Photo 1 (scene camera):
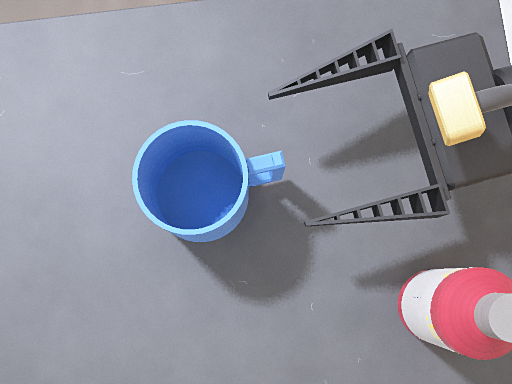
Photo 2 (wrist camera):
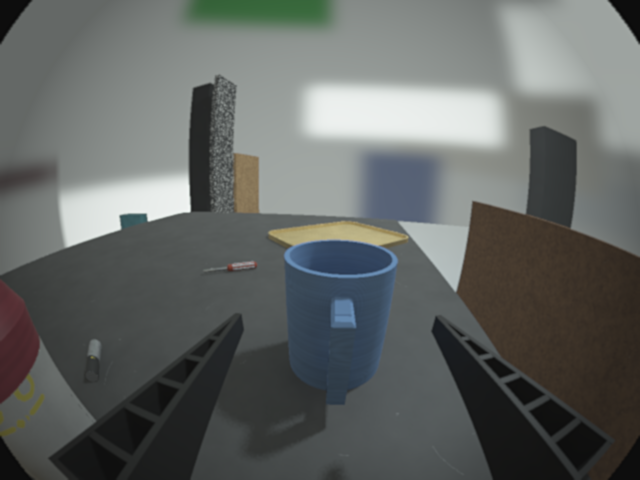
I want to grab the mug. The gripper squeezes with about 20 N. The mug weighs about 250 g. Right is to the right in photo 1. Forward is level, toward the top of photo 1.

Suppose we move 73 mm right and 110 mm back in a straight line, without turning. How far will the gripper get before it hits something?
About 45 mm
